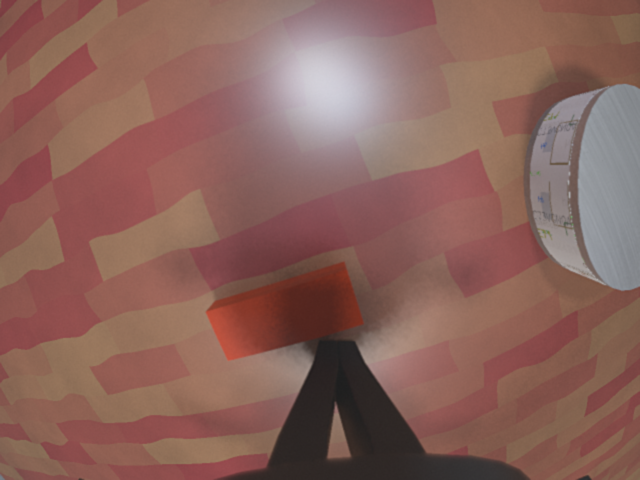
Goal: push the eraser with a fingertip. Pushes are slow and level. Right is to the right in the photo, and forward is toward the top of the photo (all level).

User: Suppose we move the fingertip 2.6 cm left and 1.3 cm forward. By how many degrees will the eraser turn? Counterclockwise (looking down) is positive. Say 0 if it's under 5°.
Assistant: -21

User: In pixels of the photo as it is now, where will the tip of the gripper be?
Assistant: [269, 334]

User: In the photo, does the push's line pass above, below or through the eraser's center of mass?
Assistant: Below it

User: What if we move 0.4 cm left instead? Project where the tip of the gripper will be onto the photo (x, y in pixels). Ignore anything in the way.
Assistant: [326, 362]

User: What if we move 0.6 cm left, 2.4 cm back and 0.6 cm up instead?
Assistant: [321, 416]
